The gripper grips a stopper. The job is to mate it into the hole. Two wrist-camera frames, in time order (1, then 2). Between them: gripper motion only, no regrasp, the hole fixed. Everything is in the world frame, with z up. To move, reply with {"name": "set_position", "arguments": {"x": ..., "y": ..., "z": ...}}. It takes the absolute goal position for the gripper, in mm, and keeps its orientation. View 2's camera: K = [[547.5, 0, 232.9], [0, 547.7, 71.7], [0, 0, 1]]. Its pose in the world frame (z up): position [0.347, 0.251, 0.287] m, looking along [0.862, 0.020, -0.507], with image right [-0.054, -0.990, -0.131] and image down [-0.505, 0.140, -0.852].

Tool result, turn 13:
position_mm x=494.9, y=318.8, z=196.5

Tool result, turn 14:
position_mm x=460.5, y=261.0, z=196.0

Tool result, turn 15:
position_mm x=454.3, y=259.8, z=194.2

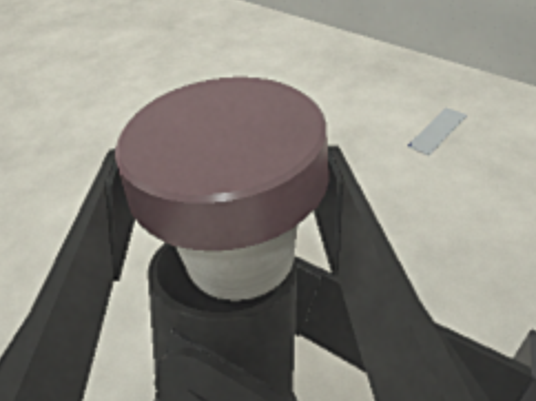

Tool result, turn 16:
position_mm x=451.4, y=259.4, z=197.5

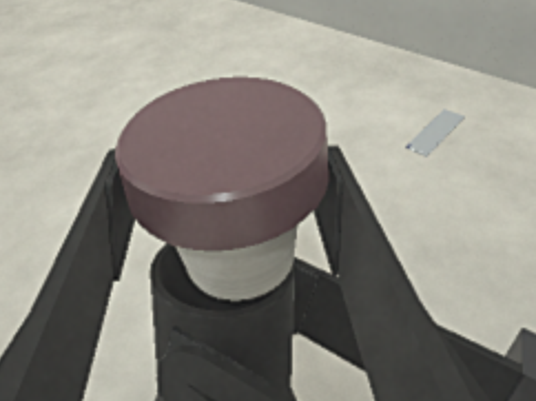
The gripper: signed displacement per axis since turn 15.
x=-2.9, y=-0.4, z=3.3
